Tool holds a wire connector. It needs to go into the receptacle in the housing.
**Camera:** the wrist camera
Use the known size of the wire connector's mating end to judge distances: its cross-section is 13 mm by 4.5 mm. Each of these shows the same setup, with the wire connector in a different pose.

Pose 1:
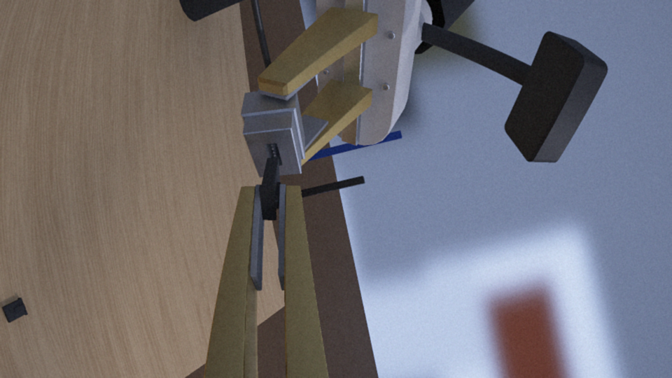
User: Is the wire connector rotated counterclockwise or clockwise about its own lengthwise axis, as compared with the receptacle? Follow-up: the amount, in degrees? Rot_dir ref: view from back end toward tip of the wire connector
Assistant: 7 degrees clockwise
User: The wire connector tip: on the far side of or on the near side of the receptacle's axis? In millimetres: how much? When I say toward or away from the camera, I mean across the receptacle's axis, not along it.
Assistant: 1.9 mm to the far side
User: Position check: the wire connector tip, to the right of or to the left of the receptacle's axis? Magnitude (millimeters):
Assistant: 0.4 mm right
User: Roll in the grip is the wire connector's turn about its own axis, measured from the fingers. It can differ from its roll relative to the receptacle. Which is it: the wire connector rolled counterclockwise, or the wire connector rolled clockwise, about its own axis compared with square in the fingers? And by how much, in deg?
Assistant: 0 degrees
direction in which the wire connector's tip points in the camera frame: [-0.05, -0.63, 0.78]

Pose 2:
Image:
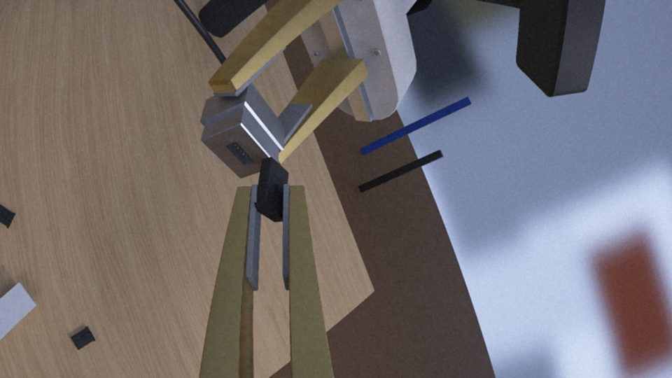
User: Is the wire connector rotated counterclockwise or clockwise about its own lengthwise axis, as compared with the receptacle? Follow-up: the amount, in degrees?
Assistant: 1 degree counterclockwise
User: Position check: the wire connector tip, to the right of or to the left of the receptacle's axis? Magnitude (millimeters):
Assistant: 13.9 mm right
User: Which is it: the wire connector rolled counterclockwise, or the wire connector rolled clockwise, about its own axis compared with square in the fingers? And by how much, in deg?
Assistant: 27 degrees counterclockwise
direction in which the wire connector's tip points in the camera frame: [0.03, -0.90, 0.43]
